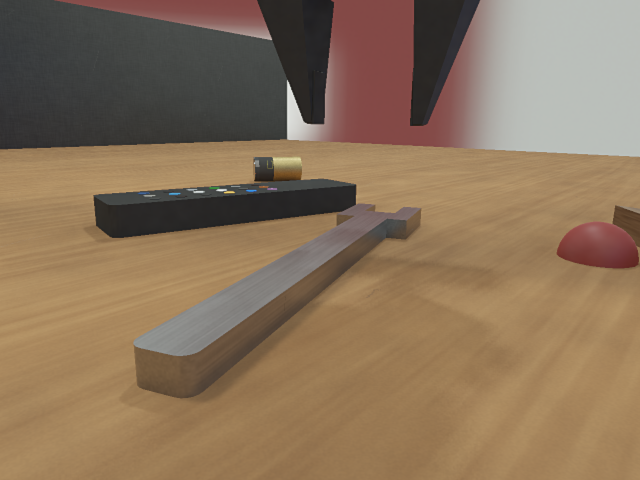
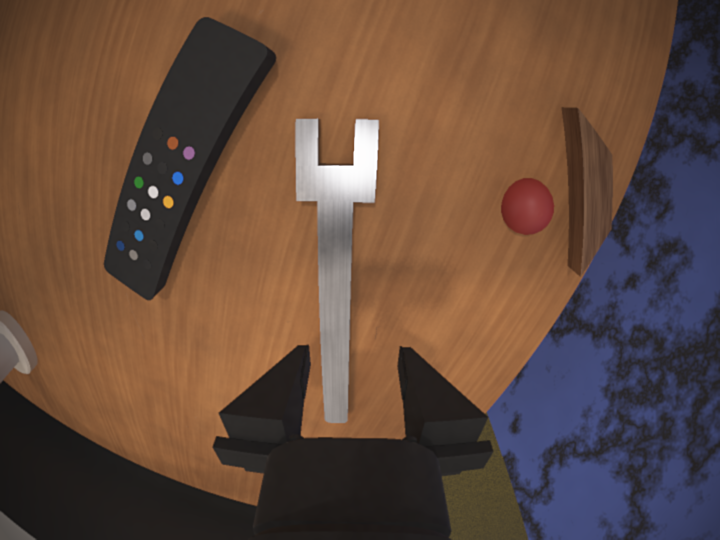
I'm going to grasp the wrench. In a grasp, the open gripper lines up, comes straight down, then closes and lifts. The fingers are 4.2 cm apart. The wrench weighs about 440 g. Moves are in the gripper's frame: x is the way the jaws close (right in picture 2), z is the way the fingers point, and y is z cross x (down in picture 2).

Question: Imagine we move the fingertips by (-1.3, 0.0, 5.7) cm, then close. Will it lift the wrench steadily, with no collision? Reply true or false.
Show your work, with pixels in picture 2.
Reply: Open fingertips: (300, 293) and (367, 294)
Their height above the table: 0.7 cm
Way in: clear.
The fingers overlap it by 0.5 cm from their tips.
Width at the pads: 1.8 cm
Once gripped, the pads press on it head-on.
Weight: about 440 g
Center of mass: (335, 293), 0.0 cm horizontally from the middle of where it's gripped
The pads can hold that.
Answer: true

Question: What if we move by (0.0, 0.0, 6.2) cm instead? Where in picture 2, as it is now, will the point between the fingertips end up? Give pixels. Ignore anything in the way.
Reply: (355, 290)

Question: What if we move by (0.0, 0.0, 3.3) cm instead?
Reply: (354, 316)

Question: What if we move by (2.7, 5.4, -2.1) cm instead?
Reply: (403, 452)

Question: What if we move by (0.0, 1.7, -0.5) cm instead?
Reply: (353, 386)
